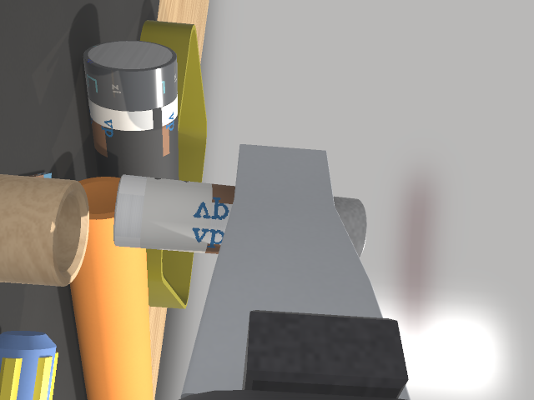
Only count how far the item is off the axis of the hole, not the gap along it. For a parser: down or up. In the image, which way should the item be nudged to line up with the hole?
down
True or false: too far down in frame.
False
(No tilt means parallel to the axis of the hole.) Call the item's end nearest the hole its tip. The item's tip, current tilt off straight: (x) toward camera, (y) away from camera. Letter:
x
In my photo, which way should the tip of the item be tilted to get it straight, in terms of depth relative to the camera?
Away from the camera
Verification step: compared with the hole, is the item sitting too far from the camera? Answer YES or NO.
YES
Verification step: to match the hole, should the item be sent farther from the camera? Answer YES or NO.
NO
